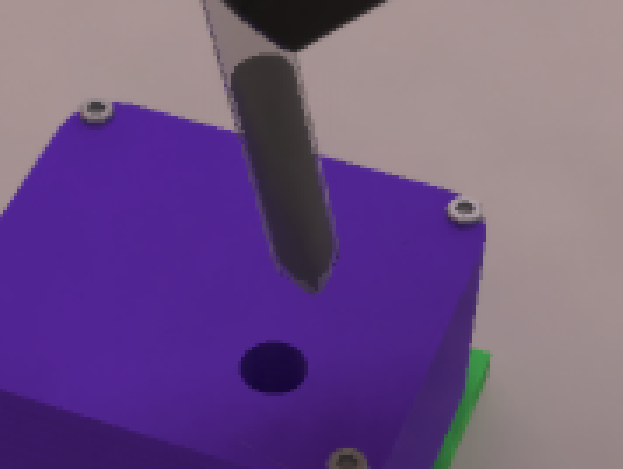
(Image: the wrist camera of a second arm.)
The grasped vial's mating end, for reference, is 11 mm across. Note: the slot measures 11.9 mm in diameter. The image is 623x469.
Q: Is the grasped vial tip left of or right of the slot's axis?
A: right

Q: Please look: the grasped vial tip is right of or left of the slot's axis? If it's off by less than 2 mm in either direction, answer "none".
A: right
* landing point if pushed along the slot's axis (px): (312, 366)
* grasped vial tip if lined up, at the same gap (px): (275, 289)
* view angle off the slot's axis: 40°
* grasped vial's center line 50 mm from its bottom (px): (263, 81)
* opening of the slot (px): (273, 367)
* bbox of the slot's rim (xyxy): [239, 341, 308, 394]

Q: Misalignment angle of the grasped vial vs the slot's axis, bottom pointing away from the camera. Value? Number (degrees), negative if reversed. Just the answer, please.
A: 7

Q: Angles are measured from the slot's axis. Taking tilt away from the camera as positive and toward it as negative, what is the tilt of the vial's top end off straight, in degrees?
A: -7°
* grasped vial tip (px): (315, 288)
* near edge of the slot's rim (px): (273, 394)

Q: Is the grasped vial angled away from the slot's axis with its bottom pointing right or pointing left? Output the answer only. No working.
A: right

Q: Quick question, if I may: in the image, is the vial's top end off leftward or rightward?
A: It is off 10° leftward.
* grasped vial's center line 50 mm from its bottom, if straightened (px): (324, 50)
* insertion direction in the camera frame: [0.01, 0.60, 0.80]
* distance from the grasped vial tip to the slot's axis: 6.6 mm
